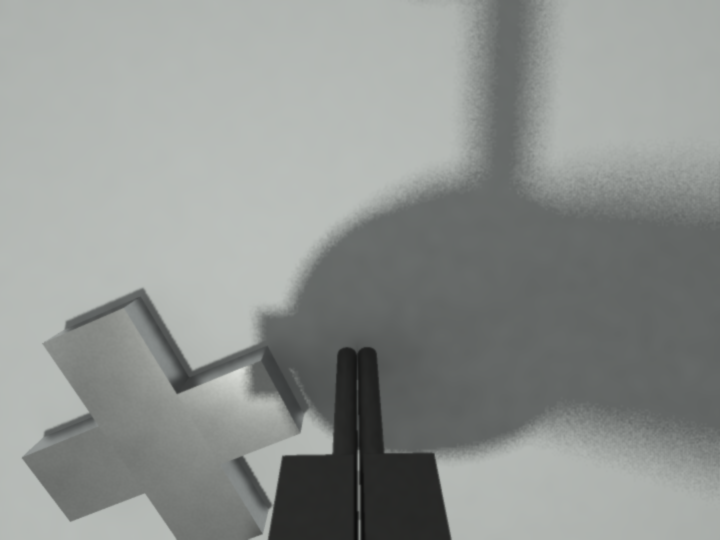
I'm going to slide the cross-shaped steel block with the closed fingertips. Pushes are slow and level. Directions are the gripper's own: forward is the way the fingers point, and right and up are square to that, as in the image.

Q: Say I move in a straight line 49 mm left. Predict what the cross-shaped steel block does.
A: It slides, and turns counterclockwise by about 20° (seen from above).

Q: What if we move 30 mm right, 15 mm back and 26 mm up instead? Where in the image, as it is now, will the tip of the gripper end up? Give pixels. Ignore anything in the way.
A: (472, 322)

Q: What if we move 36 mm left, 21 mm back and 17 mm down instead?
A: (237, 455)

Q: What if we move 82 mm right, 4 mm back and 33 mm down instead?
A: (592, 441)
